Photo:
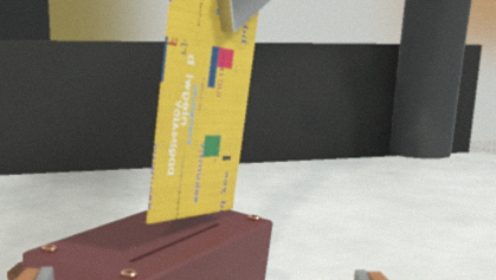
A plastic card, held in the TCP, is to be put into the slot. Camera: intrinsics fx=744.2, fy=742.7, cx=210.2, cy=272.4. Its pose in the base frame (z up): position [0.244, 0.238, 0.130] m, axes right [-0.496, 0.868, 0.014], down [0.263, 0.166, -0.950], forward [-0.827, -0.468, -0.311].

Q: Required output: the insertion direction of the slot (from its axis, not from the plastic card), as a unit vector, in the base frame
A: [0.00, -0.10, -0.99]
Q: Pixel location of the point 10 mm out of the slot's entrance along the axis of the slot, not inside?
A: (181, 212)
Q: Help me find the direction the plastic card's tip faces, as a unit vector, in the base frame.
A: [0.11, -0.06, -0.99]
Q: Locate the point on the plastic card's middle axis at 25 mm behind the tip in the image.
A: (202, 141)
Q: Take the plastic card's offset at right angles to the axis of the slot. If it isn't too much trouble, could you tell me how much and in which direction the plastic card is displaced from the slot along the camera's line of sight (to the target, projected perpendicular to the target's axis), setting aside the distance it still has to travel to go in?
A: 7.7 mm away from the camera
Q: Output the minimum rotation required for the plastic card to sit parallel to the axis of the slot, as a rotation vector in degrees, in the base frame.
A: [-2, 6, -1]
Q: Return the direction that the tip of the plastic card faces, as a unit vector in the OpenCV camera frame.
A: [-0.12, 0.96, 0.25]
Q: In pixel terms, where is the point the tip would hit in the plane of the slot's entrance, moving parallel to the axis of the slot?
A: (191, 235)
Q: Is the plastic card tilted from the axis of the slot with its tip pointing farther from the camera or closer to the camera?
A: closer
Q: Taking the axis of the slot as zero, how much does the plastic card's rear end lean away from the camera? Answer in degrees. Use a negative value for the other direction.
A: 6.4
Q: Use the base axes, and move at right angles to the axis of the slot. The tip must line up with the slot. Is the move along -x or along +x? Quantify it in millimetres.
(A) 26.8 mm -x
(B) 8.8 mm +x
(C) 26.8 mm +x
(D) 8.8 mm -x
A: B
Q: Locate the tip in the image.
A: (193, 215)
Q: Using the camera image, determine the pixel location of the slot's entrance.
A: (178, 241)
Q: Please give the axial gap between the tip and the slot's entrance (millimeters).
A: 6.8
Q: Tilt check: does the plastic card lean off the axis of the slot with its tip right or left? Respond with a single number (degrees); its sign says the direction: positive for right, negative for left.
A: -1.2
